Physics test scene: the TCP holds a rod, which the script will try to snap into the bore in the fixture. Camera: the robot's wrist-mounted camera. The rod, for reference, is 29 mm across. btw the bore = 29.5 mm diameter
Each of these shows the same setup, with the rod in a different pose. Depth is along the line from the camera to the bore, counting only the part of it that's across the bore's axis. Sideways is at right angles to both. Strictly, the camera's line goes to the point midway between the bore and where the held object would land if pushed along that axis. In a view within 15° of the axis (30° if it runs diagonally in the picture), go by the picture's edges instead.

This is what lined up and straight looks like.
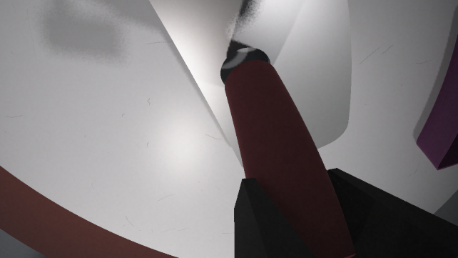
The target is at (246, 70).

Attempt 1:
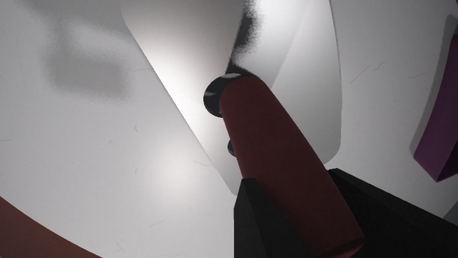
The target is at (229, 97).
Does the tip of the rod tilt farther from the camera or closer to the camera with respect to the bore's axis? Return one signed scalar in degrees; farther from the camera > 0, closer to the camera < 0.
4
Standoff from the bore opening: 4.1 mm

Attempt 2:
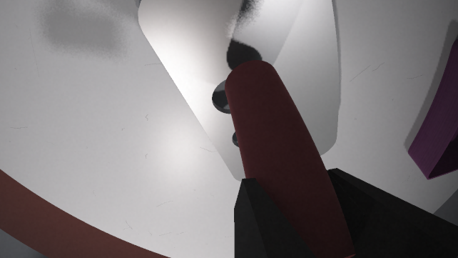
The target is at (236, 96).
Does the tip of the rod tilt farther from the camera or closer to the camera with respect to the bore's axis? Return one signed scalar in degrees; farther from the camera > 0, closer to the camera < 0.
0
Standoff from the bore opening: 12.1 mm

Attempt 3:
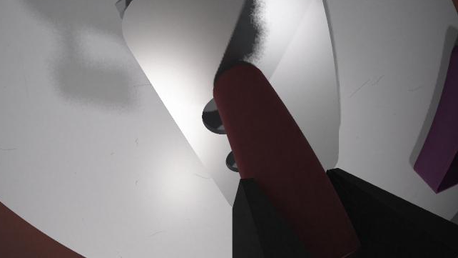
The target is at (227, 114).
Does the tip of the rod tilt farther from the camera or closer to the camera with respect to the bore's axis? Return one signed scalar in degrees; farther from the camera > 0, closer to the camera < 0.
-7
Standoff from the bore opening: 2.1 mm
